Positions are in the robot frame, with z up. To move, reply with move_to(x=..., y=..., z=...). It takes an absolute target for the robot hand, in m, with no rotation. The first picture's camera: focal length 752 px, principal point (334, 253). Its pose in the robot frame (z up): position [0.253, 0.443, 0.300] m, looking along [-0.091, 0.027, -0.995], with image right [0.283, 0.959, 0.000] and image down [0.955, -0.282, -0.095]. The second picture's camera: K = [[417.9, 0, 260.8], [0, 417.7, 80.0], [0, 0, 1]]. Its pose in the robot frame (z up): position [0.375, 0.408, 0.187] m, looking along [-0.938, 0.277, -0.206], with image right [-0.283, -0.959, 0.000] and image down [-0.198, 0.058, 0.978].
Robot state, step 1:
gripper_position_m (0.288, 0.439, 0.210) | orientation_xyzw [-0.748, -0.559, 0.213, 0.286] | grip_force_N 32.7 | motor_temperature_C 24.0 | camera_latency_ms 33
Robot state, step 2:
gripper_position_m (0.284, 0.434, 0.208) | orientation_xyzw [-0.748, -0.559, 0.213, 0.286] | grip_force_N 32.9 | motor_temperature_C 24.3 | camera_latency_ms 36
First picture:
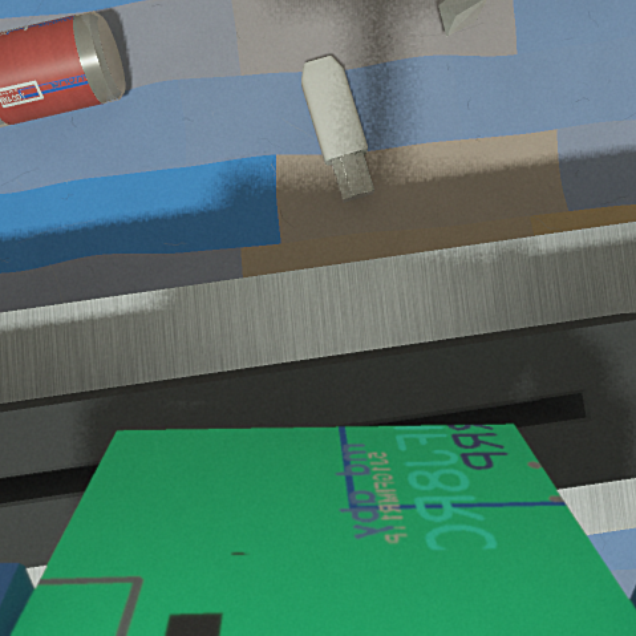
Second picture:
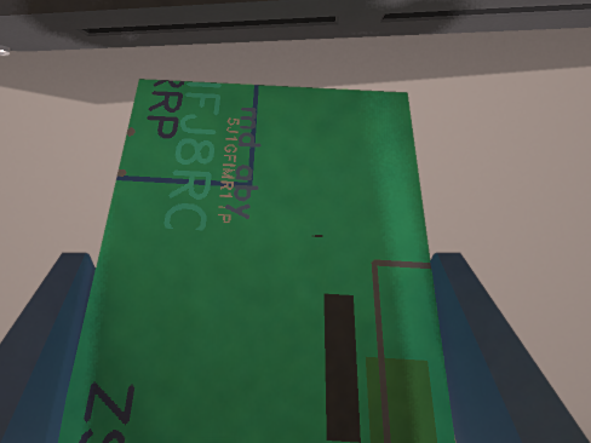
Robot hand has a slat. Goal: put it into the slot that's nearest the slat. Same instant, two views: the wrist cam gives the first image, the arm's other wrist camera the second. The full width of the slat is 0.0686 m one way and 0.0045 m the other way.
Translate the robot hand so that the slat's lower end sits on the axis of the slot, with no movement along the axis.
move_to(x=0.290, y=0.451, z=0.208)
